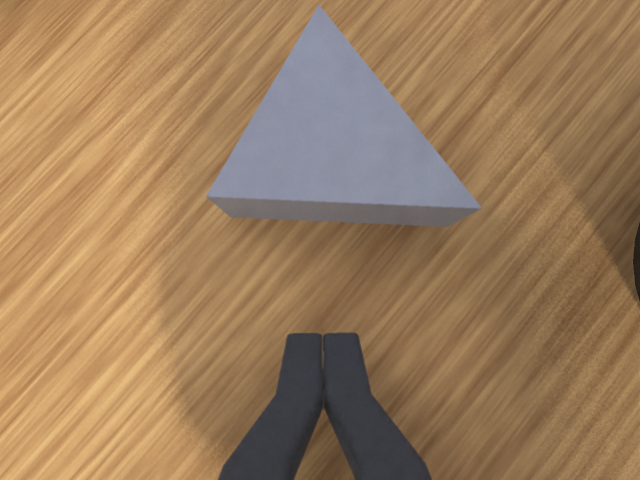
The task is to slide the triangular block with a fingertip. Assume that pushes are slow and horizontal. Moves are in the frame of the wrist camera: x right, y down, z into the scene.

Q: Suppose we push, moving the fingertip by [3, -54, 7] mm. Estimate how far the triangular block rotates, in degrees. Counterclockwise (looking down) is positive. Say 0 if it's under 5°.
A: 0

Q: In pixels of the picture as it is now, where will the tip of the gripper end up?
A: [333, 155]

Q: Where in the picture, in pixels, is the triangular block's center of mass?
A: [333, 152]
